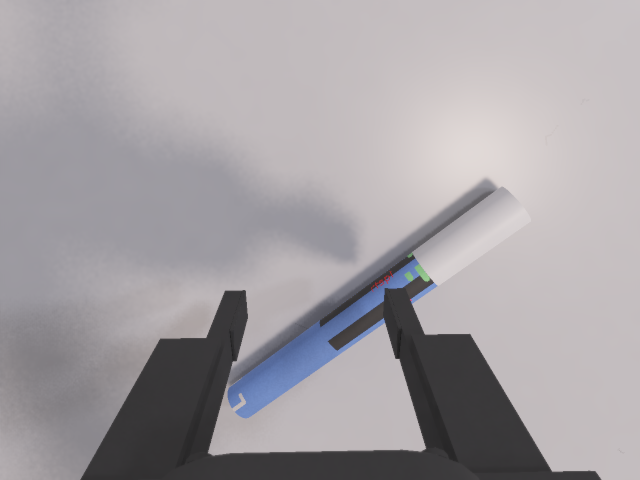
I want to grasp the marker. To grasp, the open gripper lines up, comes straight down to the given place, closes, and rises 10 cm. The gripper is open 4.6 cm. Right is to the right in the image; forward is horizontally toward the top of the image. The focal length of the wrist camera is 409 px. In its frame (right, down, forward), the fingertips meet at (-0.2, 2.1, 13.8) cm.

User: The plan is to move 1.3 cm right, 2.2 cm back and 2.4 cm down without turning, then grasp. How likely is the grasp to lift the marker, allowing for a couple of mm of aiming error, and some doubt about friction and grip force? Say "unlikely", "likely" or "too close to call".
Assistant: likely

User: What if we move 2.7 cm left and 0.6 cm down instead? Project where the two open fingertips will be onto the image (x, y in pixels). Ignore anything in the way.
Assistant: (172, 295) and (304, 293)
